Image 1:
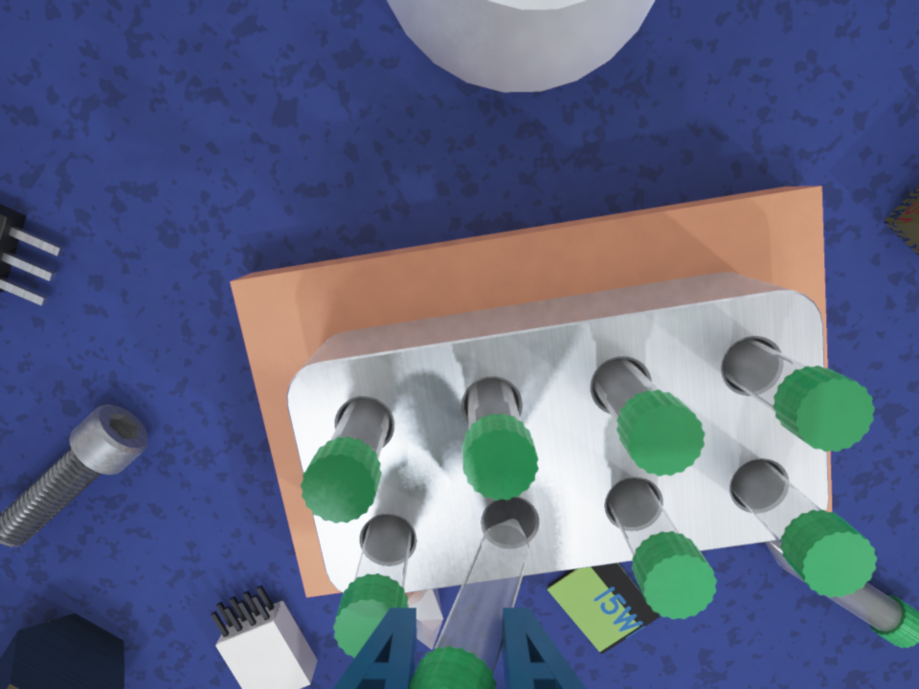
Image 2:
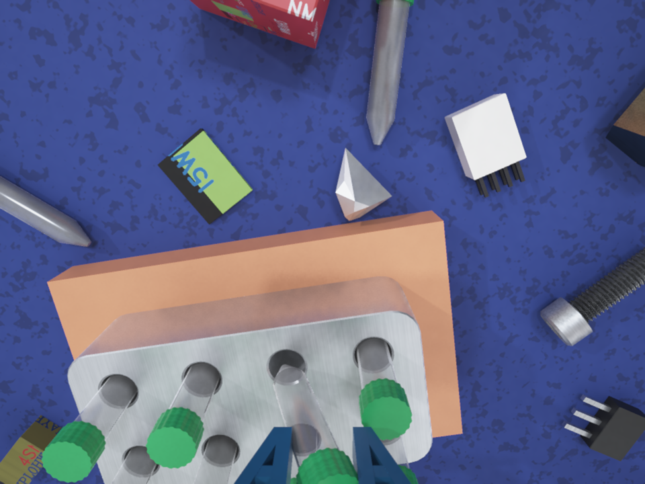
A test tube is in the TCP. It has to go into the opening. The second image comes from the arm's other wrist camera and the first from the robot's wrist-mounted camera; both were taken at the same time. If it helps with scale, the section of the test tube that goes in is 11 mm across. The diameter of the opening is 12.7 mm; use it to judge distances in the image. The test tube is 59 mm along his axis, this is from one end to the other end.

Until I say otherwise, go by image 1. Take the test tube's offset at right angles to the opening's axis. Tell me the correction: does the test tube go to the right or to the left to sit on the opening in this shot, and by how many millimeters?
To the left, 0.7 millimeters
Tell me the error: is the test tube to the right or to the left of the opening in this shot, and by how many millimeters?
To the right, 0.7 millimeters
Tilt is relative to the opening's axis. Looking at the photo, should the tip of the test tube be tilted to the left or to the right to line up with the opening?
To the left.
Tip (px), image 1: [513, 524]
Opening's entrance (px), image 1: [510, 522]
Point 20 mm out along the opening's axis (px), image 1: [517, 570]
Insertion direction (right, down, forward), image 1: [0.00, -0.23, 0.97]
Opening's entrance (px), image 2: [287, 367]
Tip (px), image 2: [284, 368]
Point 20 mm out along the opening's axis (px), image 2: [281, 403]
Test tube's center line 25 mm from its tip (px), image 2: [300, 410]
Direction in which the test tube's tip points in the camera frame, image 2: [-0.26, -0.23, 0.94]
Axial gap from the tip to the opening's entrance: 0.5 mm
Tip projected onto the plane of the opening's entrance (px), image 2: [284, 367]
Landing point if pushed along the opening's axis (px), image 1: [513, 522]
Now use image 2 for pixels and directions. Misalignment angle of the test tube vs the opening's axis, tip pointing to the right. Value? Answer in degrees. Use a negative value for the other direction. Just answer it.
-15
